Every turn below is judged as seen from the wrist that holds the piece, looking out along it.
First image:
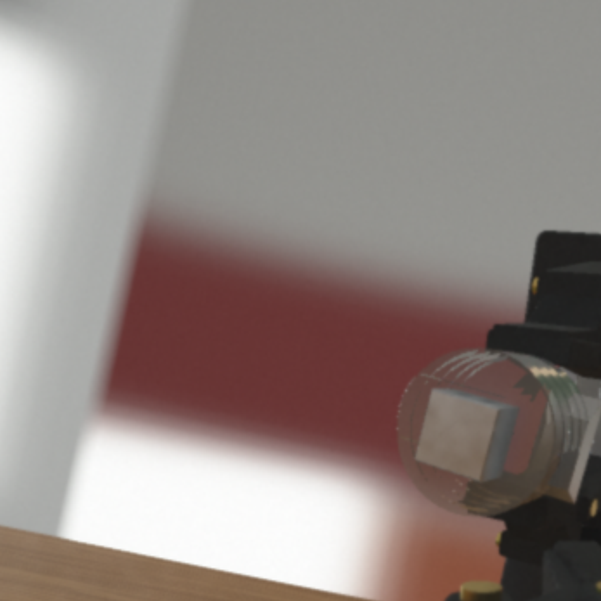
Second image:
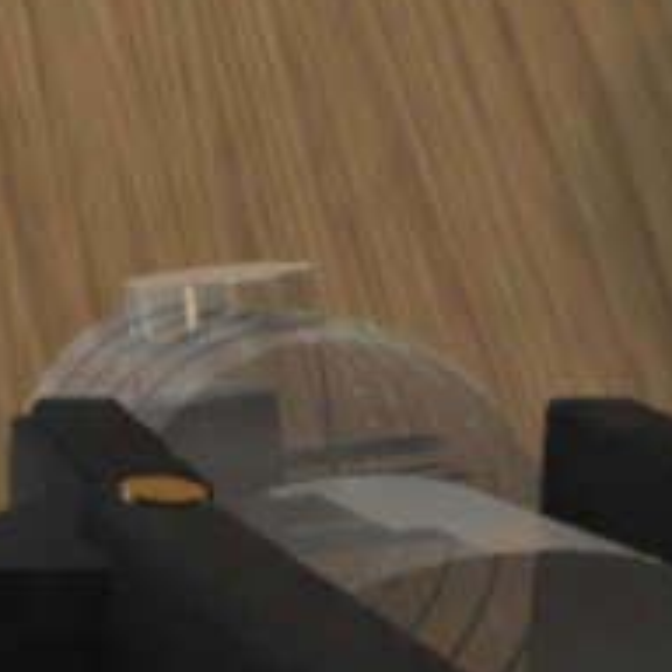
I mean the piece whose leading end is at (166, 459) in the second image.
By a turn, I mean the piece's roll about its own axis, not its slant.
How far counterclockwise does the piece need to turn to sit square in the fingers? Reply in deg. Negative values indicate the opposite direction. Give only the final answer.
-7
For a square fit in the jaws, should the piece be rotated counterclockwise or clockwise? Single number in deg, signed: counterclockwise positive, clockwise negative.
-7
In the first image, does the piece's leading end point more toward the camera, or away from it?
toward
